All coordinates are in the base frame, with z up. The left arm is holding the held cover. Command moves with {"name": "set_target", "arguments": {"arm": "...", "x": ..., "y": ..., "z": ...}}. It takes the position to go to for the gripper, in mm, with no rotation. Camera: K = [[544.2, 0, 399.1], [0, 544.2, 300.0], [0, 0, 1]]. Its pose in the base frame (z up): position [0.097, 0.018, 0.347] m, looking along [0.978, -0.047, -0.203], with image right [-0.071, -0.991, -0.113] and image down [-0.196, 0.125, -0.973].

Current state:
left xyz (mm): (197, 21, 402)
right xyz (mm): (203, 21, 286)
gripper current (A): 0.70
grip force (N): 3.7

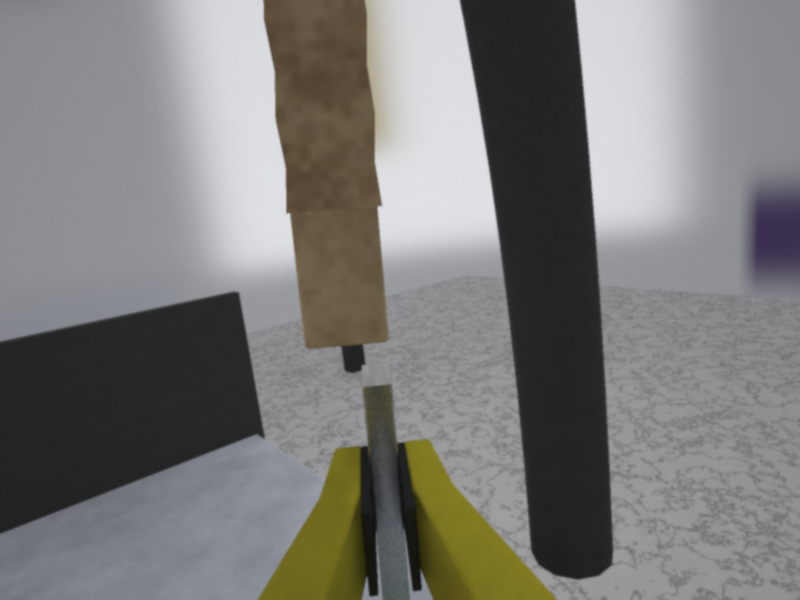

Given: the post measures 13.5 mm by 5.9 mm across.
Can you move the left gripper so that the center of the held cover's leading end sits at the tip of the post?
{"name": "set_target", "arguments": {"arm": "left", "x": 202, "y": 17, "z": 391}}

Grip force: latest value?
3.7 N
